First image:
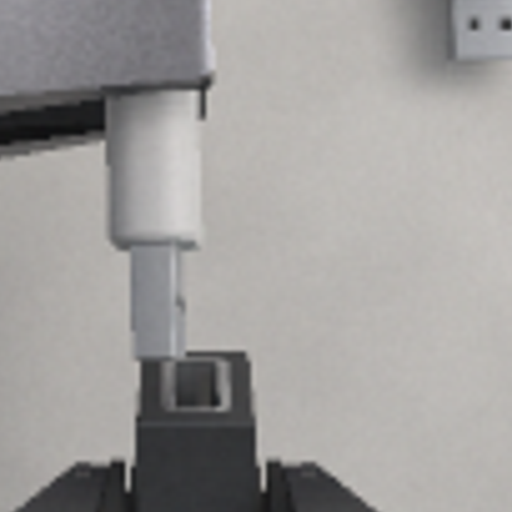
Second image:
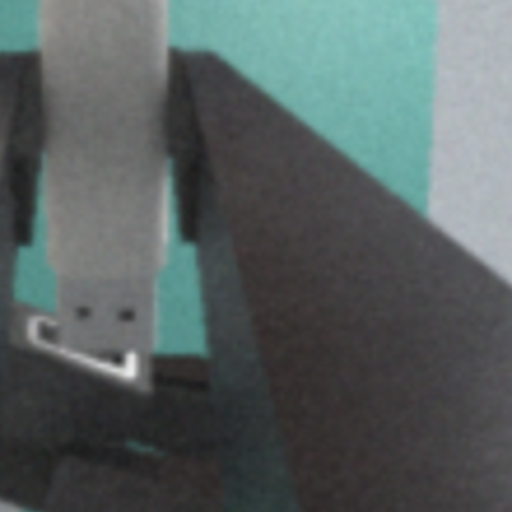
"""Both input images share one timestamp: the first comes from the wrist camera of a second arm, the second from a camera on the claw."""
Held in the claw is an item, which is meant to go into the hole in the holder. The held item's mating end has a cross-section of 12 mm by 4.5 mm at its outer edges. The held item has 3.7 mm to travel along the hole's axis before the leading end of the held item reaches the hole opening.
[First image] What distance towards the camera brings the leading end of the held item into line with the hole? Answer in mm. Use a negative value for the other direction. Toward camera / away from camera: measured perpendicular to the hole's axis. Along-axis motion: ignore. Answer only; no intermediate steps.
-2

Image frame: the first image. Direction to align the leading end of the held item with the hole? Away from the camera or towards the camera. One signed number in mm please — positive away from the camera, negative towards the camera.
+2

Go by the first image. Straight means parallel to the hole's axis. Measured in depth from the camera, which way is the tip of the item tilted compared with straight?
Toward the camera

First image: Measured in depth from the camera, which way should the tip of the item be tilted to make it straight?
Away from the camera

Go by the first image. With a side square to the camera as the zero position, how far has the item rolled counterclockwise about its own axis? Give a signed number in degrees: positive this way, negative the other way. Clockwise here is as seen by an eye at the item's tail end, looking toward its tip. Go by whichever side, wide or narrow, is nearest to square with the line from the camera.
-6

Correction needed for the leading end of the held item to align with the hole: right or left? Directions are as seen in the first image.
right

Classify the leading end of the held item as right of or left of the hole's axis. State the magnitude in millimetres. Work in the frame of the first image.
4 mm left
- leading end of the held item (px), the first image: (160, 359)
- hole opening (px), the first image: (195, 384)
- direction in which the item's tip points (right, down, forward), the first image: [0.03, 1.00, -0.02]
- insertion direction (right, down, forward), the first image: [0.00, 0.93, 0.36]
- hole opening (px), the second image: (82, 346)
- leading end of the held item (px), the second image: (107, 343)
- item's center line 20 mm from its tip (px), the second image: (106, 201)
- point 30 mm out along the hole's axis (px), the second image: (175, 148)
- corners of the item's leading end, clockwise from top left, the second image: (62, 331), (156, 335), (153, 355), (57, 350)
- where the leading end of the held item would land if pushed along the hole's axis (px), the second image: (96, 366)
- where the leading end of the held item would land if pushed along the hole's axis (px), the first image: (160, 392)

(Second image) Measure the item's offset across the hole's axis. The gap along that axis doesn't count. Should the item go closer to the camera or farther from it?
Farther

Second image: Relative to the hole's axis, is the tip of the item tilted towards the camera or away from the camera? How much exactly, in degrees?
7 deg away

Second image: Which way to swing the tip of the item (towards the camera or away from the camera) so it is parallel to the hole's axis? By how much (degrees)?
7 deg towards
